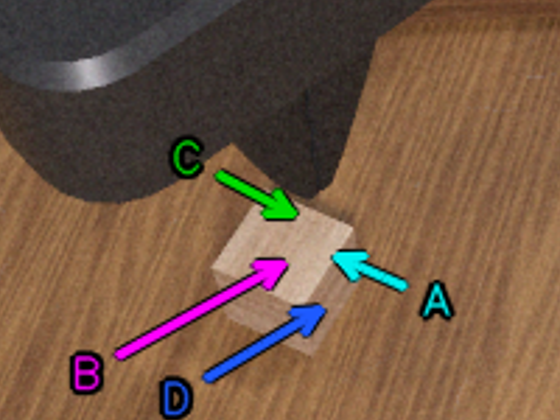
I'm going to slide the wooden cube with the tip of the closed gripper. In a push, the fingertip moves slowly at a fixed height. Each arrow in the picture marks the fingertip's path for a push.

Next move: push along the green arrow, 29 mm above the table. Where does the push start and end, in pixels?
From (220, 175) to (291, 213)

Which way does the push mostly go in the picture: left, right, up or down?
right

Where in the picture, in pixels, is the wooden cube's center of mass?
(289, 273)

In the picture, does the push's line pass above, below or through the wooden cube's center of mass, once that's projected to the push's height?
Above it

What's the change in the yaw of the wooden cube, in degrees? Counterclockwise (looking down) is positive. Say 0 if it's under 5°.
-26
